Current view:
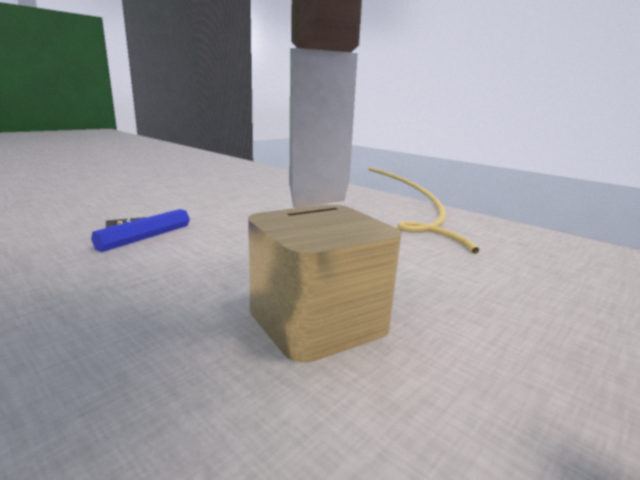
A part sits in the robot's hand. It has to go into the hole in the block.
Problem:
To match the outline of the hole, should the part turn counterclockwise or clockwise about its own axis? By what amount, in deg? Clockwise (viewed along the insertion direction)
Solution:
1 degree clockwise
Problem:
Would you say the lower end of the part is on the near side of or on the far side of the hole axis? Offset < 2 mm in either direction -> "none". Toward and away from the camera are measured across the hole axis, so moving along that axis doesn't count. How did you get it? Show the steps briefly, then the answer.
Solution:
Tip at (319, 204), hole at (313, 211)
Gap along the axis ≈ 10.9 mm
Pushed straight in, it lands at (318, 233)
Its miss has a component of 21.7 px to the near side
Scale that way ≈ 0.79 px/mm
Offset = 21.7 / 0.79 = 27.5 mm
Final answer: near side
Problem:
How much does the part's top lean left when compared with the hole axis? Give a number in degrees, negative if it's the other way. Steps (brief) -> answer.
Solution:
Tip at (319, 204)
50 mm back along its center line: (325, 44)
If it were straight, that would be at (327, 45)
The difference has a component of 1.6 px left
At about 3.3 px/mm, that's 1.6 / 3.3 = 0.5 mm
Its top leans asin(0.5 / 50) = 1° that way, so its tip points right
Final answer: 1
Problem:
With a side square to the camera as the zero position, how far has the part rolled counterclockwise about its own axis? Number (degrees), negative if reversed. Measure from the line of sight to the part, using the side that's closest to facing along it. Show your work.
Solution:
Across its tip, its midline runs from (293, 207) to (343, 200)
Square to the camera, that would run from (290, 203) to (349, 205)
So it's rolled about 33° counterclockwise
Final answer: 33
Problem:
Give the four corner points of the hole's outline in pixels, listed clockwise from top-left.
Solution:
(286, 213), (335, 207), (339, 209), (289, 215)
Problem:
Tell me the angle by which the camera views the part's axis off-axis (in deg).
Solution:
74
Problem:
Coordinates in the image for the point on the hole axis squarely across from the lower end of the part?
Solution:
(314, 186)
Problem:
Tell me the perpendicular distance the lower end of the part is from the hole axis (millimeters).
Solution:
27.6
